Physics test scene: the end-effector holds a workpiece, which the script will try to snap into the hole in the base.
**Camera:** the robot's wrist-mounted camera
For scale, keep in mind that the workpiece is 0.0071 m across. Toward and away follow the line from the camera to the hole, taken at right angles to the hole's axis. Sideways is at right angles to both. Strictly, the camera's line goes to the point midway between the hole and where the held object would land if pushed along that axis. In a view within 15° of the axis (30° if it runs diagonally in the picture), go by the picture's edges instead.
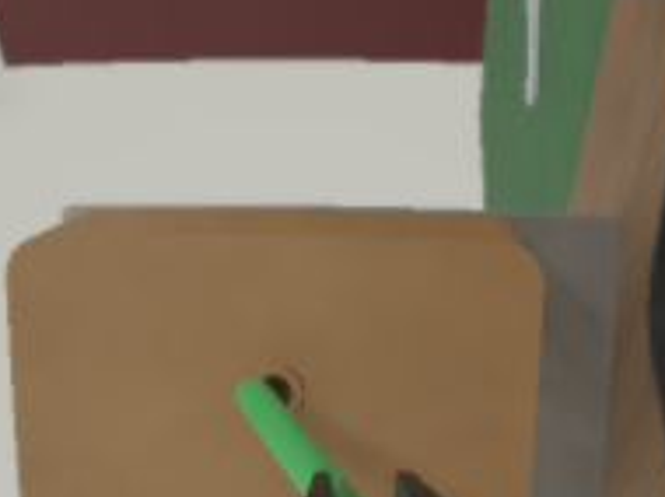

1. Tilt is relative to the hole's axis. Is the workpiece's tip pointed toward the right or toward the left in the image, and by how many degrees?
Toward the left, 17°

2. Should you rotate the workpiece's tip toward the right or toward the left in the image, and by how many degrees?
Toward the right, 17°

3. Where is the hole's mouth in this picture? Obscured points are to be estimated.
(274, 394)

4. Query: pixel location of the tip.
(253, 395)

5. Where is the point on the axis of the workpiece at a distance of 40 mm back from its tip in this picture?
(302, 458)

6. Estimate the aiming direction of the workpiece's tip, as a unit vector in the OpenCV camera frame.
[-0.23, -0.30, 0.93]

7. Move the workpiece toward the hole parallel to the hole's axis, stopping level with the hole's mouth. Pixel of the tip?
(255, 390)
